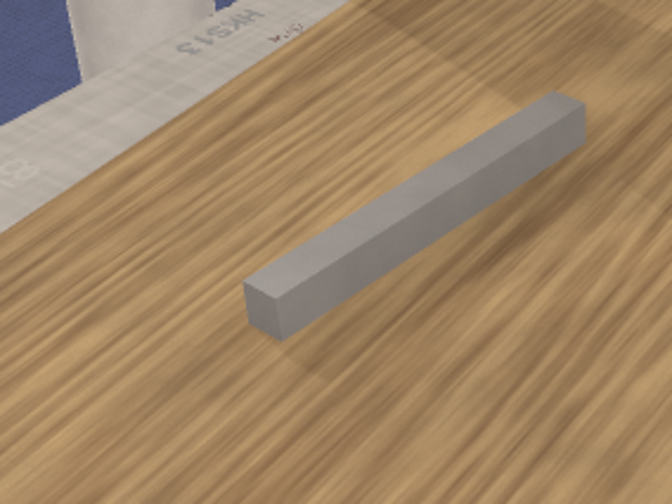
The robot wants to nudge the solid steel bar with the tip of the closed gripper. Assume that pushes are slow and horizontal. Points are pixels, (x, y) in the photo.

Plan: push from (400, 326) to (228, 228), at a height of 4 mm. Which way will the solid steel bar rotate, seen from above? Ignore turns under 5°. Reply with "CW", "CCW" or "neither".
CW
